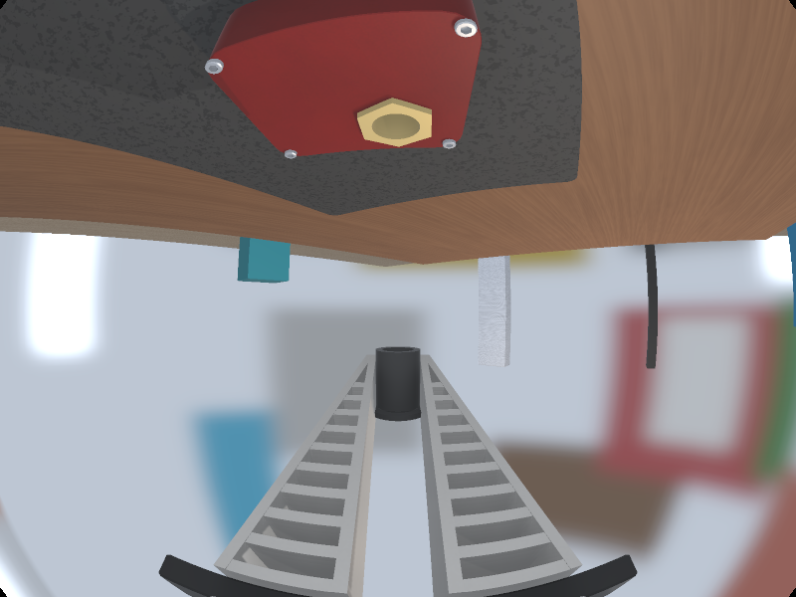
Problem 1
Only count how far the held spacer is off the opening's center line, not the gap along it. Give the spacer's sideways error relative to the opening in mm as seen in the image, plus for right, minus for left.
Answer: +1.0 mm
